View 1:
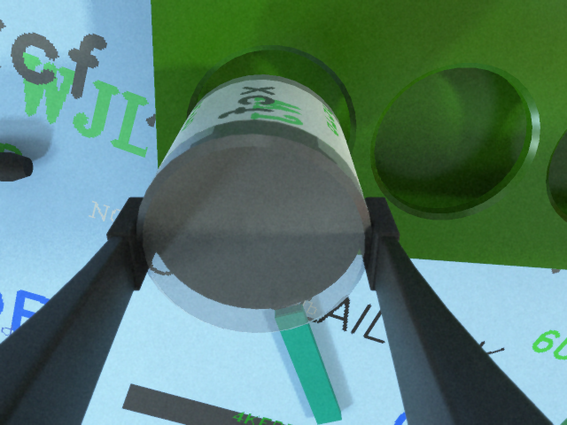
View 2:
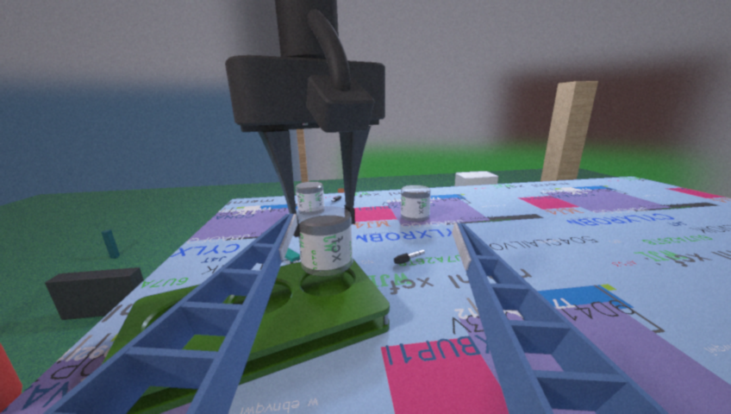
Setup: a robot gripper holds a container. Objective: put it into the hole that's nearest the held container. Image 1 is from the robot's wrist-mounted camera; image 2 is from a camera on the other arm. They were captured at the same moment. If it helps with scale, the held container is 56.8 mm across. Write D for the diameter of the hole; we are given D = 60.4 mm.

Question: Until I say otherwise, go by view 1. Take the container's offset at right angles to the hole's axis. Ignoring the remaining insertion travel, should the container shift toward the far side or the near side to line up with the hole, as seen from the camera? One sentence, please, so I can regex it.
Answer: It should shift toward the near side.

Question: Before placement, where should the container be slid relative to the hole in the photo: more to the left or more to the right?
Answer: It should be slid more to the right.
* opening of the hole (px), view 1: (271, 133)
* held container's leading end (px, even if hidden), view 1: (263, 155)
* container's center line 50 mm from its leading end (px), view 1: (256, 231)
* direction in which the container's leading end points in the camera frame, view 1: [0.00, -0.47, 0.88]
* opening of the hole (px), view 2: (327, 278)
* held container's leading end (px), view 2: (327, 263)
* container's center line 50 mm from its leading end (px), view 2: (324, 221)
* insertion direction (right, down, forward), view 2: [0.02, 0.95, 0.33]
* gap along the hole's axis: 18.0 mm
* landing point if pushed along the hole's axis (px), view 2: (328, 277)
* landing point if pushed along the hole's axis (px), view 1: (265, 137)
